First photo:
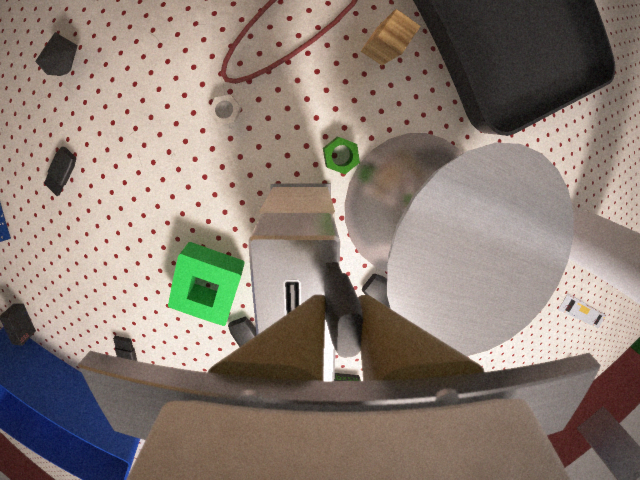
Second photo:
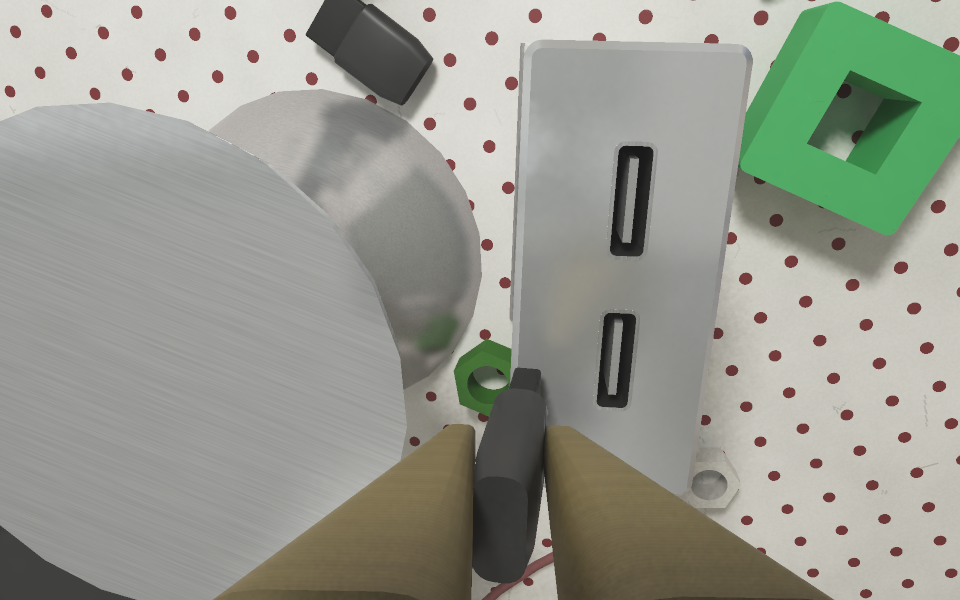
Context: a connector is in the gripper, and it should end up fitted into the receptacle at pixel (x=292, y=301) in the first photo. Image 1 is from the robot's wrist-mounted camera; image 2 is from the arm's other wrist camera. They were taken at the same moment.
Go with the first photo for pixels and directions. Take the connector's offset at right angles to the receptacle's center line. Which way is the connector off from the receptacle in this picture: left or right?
right
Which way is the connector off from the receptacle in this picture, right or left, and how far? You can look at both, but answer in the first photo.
Right, 14 mm
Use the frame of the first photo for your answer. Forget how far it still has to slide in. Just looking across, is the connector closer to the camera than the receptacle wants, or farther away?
closer
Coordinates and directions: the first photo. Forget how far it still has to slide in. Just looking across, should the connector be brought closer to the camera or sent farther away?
farther away
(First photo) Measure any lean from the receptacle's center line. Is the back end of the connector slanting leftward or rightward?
It slants rightward.
